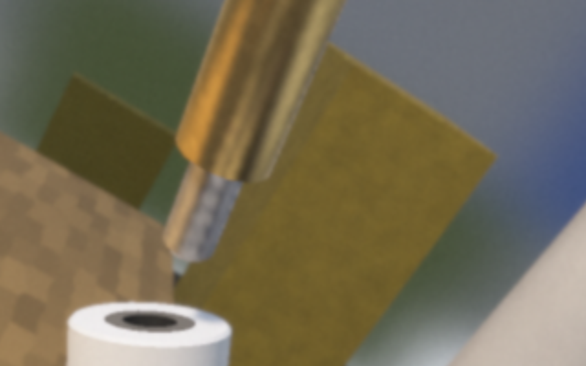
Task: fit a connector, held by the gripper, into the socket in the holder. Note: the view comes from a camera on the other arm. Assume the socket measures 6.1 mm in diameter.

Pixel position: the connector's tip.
(185, 250)
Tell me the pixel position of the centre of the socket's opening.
(149, 321)
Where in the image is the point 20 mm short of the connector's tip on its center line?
(260, 61)
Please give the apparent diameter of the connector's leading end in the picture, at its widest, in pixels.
37 px
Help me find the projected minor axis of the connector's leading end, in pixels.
19 px
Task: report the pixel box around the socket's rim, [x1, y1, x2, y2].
[121, 314, 177, 328]
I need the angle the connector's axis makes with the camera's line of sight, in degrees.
60°
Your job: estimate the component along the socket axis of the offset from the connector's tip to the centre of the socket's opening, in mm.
8 mm
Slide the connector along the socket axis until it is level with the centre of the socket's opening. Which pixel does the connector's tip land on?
(179, 327)
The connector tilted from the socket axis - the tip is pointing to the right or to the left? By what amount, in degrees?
Left, 15°
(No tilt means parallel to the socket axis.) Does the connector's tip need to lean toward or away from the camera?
It needs to lean toward the camera.
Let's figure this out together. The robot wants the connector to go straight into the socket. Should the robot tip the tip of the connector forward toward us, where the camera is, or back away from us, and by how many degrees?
Forward toward us, 21 degrees.
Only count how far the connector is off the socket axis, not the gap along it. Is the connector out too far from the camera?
No
